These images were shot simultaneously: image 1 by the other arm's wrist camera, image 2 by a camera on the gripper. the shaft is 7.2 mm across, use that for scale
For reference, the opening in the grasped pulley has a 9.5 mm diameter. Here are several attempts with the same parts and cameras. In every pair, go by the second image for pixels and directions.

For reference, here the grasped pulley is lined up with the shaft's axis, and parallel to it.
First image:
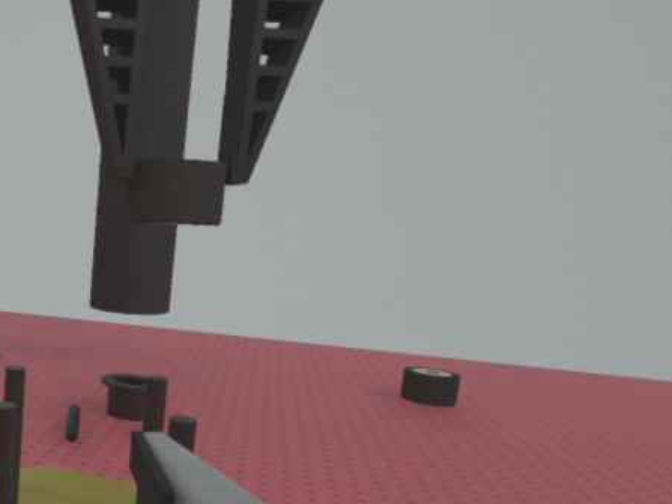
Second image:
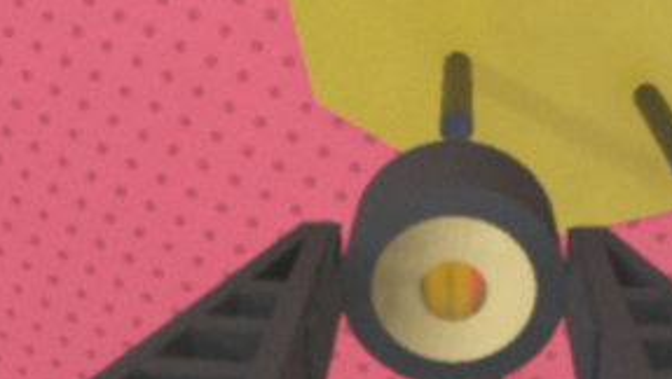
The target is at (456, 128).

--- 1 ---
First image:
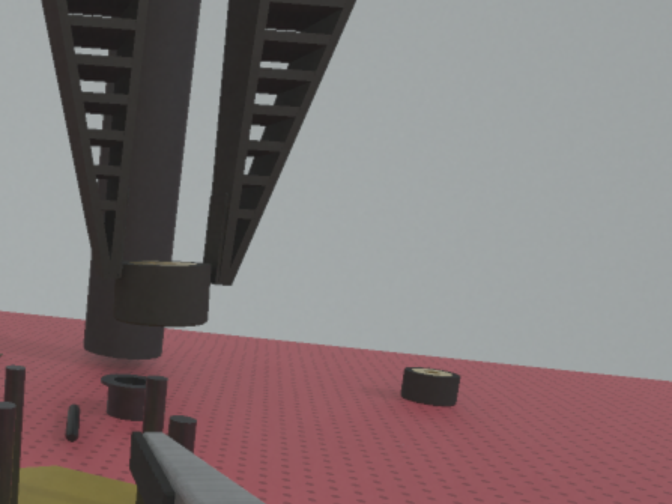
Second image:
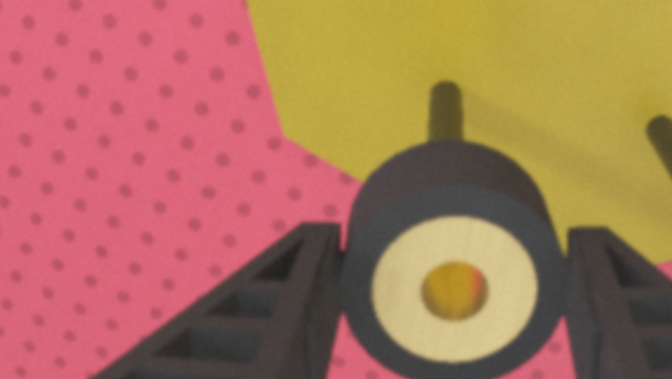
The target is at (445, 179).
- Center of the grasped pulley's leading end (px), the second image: (448, 233)
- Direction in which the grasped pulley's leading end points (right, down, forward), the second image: [-0.04, -0.24, 0.97]

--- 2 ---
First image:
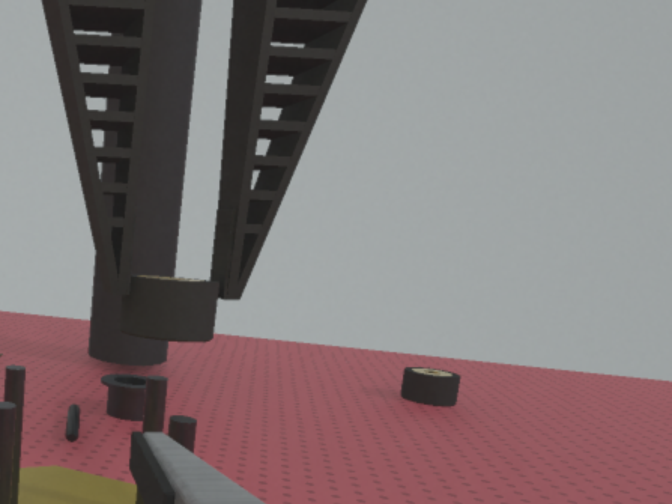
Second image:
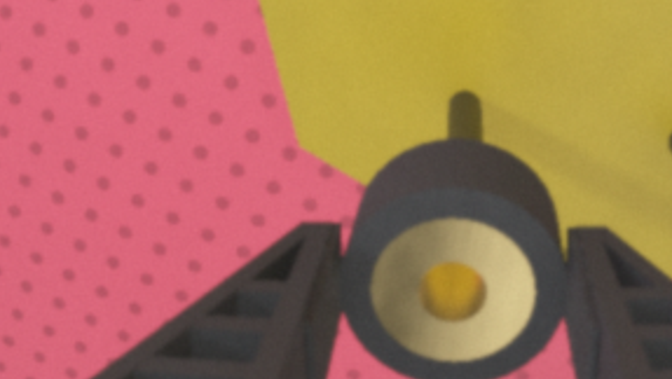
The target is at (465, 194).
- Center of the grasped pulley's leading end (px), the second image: (456, 231)
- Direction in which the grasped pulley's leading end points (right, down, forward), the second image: [0.04, -0.26, 0.96]

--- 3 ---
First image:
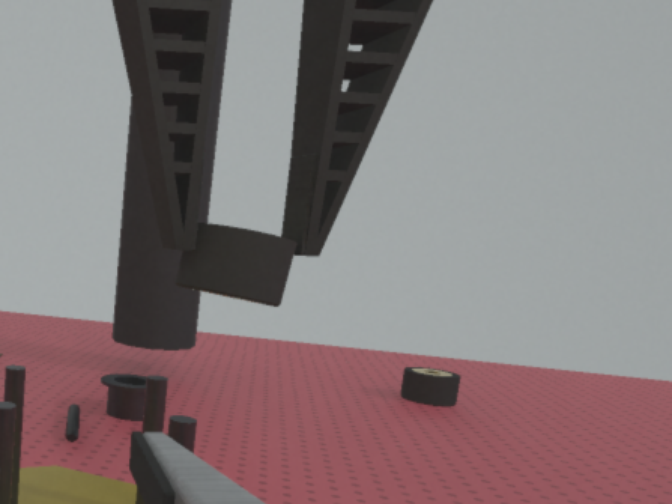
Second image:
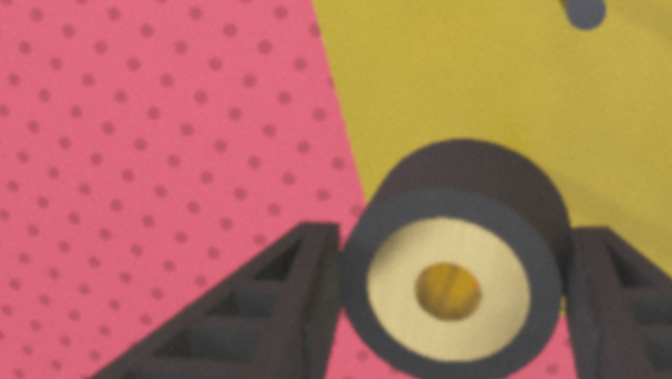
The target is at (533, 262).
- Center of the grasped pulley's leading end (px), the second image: (470, 231)
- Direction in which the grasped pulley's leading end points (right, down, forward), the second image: [0.18, -0.27, 0.95]
